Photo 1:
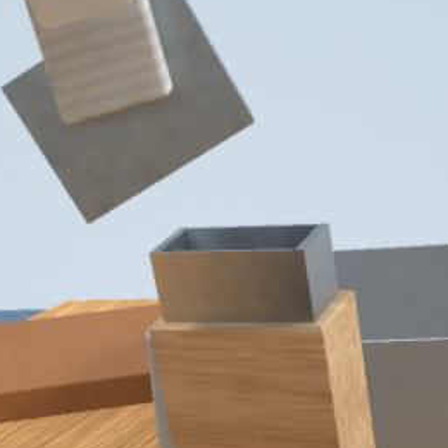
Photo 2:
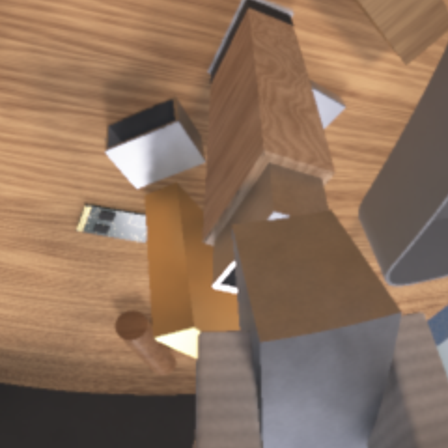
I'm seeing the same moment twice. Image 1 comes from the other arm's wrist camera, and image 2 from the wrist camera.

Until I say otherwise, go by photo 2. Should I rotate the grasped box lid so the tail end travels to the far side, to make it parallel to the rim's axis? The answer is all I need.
Yes

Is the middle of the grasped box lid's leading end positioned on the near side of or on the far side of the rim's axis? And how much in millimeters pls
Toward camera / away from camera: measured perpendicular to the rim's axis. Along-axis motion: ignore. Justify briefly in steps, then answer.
Photo 2: leading end at [283, 296], rim at [267, 260]
Photo 1: leading end at [172, 168], rim at [238, 238]
Let g be the gap along the axis, d the offset away from photo 2's camera, and s the offset to the right in photo 2
s ≈ 2.8 mm
In photo 2 it looks 7.5 mm out along the axis: 0.83 g + 0.55 d - 0.01 s = 7.5
In photo 1 it looks -10.5 mm across the axis (right is positive): 1.0 d - 0.07 s = -10.5
Solving: g = 15.9 mm, d = -10.3 mm
Final answer: 10.3 mm to the near side

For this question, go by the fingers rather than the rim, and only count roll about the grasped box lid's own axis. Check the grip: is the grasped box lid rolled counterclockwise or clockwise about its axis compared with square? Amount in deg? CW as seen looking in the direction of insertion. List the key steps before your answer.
Across its leading end, its midline runs from [237, 303] to [327, 288]
Square in the fingers, that would run from [237, 300] to [327, 291]
So it's rolled about 5° counterclockwise
Final answer: 5° counterclockwise

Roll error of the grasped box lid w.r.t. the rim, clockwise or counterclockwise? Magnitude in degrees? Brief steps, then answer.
Across its leading end, its midline runs from [237, 303] to [327, 288]
Matched to the rim, that would run from [241, 286] to [322, 304]
So it's rolled about 27° counterclockwise
Final answer: 27° counterclockwise

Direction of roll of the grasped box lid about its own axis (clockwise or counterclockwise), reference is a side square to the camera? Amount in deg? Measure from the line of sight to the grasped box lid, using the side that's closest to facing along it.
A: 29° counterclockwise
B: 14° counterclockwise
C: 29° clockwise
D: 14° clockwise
D

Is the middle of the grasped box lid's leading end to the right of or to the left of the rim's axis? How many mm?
2.8 mm right
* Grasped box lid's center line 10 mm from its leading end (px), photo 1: [145, 123]
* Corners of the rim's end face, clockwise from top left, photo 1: [148, 253], [180, 227], [329, 223], [303, 250]
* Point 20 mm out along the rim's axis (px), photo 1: [221, 140]
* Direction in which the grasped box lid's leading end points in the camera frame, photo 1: [0.52, 0.81, 0.29]
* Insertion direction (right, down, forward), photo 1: [0.17, 0.88, 0.45]
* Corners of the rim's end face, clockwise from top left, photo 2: [274, 212], [332, 226], [262, 297], [212, 287]
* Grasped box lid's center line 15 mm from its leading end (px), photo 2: [301, 347]
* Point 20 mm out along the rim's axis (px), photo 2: [272, 335]
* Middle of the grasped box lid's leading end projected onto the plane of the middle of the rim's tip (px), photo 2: [278, 234]
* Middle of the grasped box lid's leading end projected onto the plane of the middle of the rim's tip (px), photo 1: [187, 244]

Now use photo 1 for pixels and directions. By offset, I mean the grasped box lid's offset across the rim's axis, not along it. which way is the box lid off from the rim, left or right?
left
